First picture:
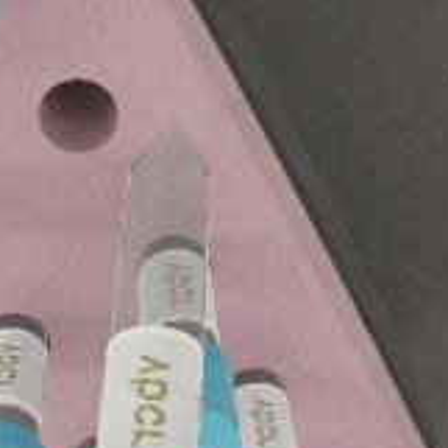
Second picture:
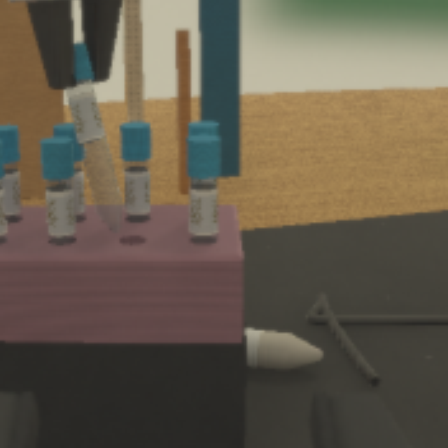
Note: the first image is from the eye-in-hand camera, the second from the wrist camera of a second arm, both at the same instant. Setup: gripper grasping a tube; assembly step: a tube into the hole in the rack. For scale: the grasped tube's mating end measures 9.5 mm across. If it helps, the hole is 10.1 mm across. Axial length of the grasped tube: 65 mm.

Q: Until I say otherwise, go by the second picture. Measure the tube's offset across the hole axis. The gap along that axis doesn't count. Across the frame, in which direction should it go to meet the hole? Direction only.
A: right
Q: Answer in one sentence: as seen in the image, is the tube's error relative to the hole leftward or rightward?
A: Its error is leftward.
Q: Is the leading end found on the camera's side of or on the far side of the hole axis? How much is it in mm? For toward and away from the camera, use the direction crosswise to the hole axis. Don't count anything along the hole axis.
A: camera's side, 10 mm
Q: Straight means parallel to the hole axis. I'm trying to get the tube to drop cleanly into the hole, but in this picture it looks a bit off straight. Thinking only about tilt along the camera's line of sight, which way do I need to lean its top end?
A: Toward the camera
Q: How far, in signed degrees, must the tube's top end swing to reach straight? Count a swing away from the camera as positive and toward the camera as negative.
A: -16°
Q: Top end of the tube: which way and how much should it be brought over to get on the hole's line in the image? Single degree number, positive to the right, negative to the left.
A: 12°
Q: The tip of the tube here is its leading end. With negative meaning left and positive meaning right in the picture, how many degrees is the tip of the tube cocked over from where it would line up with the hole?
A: 12°
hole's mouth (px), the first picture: [78, 116]
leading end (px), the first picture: [174, 127]
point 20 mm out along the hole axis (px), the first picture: [73, 192]
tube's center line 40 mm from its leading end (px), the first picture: [149, 422]
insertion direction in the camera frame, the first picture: [-0.02, -0.55, 0.84]
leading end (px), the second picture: [116, 232]
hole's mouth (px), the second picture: [132, 240]
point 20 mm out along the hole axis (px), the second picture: [130, 185]
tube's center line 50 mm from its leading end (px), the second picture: [79, 90]
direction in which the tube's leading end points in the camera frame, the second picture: [0.25, 0.97, 0.05]
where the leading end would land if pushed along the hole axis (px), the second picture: [117, 250]
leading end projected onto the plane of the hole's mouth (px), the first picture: [171, 106]
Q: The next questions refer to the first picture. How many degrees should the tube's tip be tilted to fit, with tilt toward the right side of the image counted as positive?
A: -6°
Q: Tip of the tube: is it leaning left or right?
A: Right.
